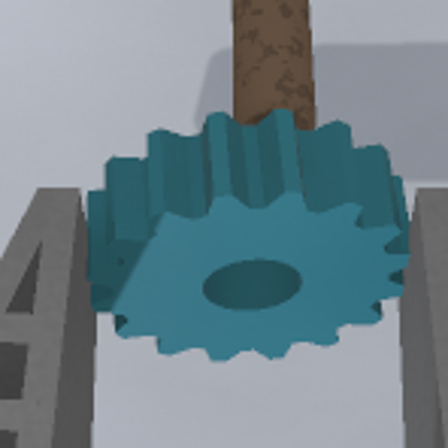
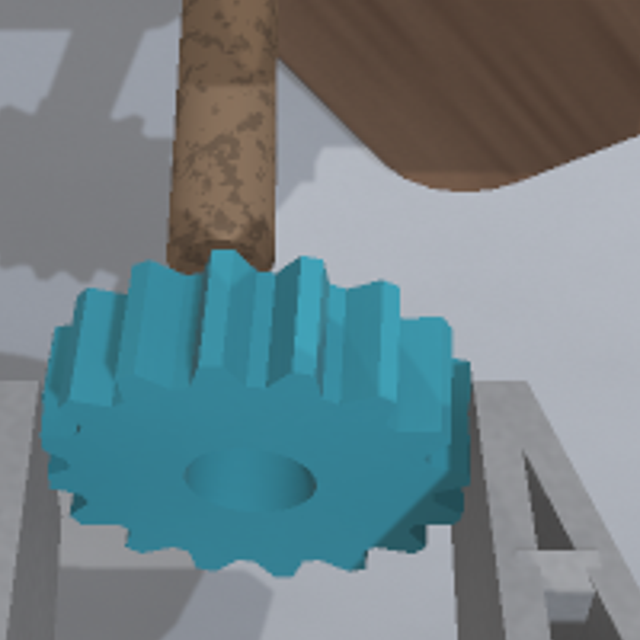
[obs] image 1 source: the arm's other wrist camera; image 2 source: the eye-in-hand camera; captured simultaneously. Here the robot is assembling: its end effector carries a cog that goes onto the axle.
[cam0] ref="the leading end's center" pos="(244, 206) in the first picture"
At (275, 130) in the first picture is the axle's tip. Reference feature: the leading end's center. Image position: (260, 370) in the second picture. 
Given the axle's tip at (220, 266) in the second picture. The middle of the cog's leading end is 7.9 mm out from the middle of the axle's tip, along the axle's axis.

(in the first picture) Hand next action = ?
Tilt the cog's back end 4 degrees left, pivoting on its leading end. Move the cog 2.8 mm right. Then slide it straight on.
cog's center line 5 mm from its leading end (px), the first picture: (249, 256)
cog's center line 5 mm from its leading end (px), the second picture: (254, 440)
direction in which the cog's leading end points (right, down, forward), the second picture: [0.08, -0.77, 0.64]
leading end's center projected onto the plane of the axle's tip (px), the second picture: (262, 268)
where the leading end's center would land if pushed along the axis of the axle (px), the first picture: (243, 129)
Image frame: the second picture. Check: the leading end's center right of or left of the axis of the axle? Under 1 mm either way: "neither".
right
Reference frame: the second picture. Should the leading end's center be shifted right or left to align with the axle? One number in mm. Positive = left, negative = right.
2.8
